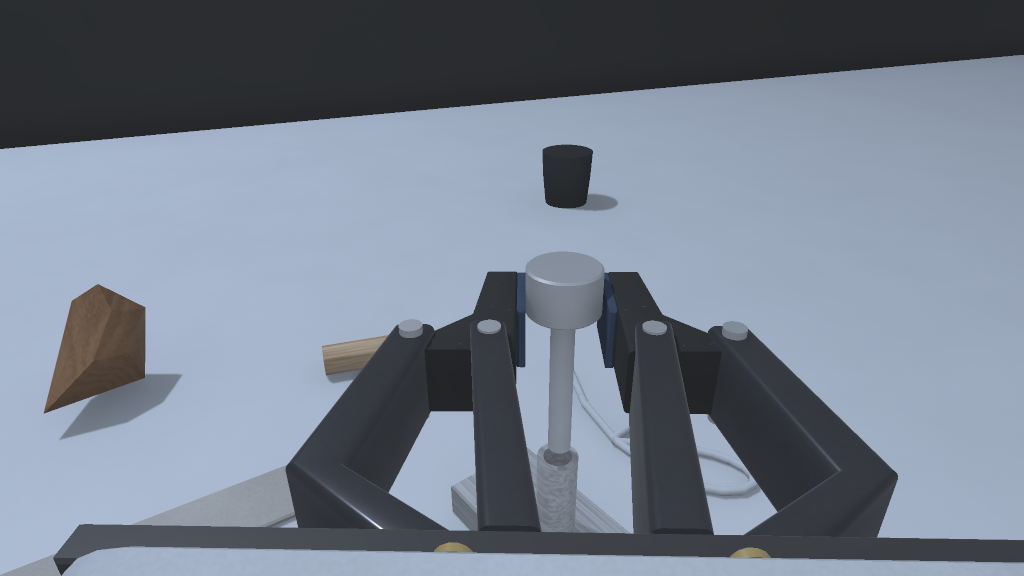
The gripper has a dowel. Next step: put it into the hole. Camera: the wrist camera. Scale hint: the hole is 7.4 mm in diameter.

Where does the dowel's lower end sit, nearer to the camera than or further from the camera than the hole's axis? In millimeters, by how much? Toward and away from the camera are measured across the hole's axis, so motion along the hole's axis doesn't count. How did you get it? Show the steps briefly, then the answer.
Leading end at (559, 448), hole at (557, 456)
Gap along the axis ≈ 2.0 mm
Pushed straight in, it lands at (558, 454)
Its miss has a component of 1.6 px further from the camera
Scale that way ≈ 2.67 px/mm
Offset = 1.6 / 2.67 = 0.6 mm
So: 0.6 mm further
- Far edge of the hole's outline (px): (558, 446)
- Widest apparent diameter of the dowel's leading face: 16 px
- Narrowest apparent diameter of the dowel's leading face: 11 px
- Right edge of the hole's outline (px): (572, 456)
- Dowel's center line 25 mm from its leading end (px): (561, 367)
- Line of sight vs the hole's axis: 48°
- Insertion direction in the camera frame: [0.01, 0.89, 0.45]
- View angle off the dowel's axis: 49°
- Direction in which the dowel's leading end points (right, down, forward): [0.01, 0.90, 0.44]
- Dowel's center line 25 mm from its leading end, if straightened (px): (561, 367)
